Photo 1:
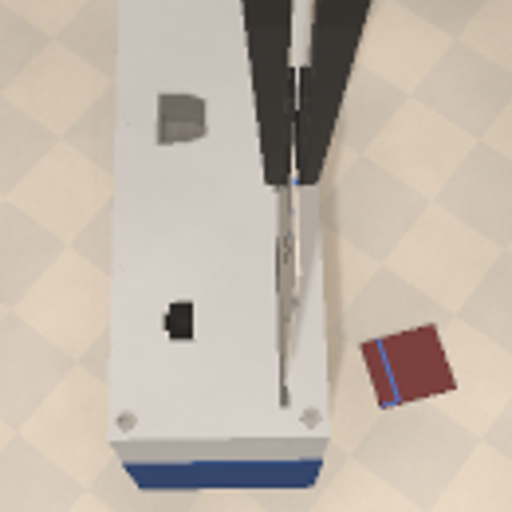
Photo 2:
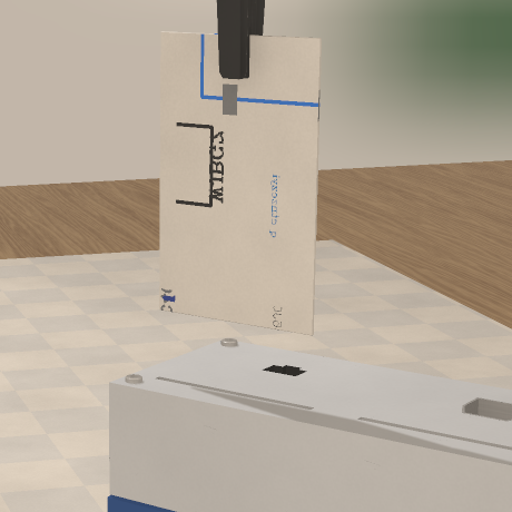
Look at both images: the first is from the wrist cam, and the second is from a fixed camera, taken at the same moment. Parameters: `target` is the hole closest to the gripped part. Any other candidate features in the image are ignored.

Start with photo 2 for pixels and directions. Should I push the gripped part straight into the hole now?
Yes. It's lined up and straight, so guide it straight in.
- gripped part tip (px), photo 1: (282, 294)
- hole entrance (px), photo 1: (281, 318)
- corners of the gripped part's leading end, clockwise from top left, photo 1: (277, 212), (280, 212), (286, 381), (283, 381)
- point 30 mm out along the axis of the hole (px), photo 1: (284, 284)
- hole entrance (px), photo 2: (232, 392)
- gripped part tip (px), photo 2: (233, 322)
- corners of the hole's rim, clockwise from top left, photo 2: (154, 378), (159, 376), (314, 407), (310, 409)
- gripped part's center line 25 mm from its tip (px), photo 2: (235, 241)
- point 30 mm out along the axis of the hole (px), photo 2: (233, 297)
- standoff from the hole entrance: 22 mm
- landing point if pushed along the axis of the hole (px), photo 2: (232, 392)
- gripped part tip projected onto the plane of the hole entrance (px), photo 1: (280, 319)

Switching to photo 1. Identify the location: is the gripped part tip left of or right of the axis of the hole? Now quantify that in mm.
0 mm

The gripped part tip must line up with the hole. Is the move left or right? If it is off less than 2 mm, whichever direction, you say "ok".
ok
